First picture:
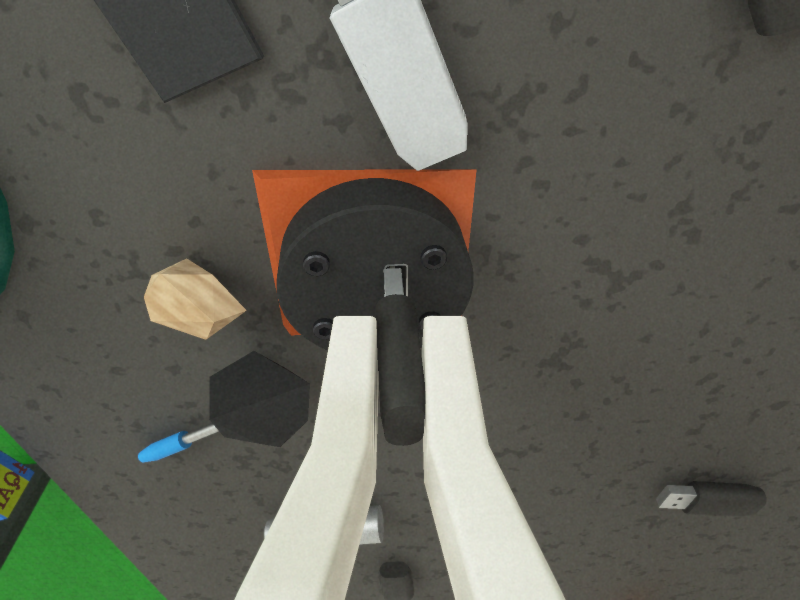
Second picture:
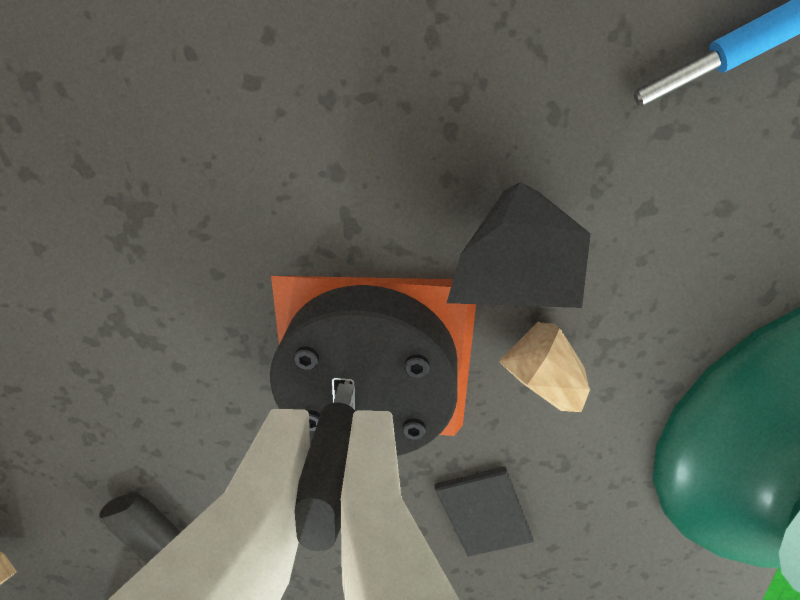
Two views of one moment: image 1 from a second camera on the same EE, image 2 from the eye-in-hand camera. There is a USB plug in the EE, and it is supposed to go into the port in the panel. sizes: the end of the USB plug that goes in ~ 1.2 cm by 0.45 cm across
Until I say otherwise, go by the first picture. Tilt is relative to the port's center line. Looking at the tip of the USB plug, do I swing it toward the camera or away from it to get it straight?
Away

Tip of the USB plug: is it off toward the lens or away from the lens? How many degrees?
Toward the lens, 5°

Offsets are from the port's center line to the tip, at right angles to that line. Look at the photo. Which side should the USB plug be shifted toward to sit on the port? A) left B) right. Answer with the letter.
B

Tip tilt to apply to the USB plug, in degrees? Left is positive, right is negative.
+2°

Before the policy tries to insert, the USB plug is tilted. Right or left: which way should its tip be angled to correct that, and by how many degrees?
Left, 2 degrees

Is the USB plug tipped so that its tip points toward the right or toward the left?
Its tip points toward the right.

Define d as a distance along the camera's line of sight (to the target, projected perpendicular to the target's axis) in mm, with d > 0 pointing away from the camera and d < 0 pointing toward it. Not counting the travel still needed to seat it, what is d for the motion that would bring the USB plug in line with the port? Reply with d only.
0.7
